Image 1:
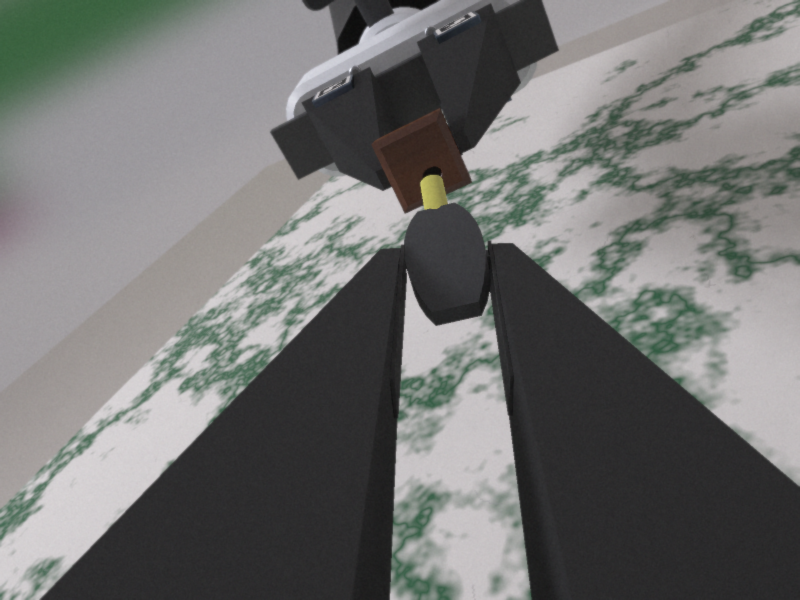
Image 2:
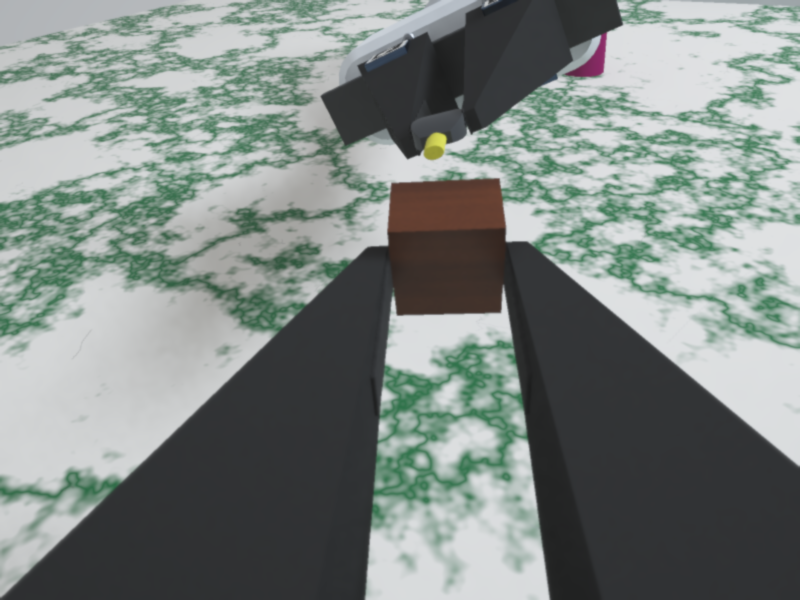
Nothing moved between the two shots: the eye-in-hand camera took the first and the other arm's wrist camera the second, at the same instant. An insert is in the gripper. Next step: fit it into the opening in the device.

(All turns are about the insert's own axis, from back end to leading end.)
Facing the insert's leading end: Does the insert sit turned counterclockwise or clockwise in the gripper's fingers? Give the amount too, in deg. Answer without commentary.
Clockwise, 10°
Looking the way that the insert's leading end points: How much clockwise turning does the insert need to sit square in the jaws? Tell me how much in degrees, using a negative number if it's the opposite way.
10
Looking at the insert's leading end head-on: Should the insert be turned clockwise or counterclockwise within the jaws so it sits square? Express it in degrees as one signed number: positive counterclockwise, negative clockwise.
10
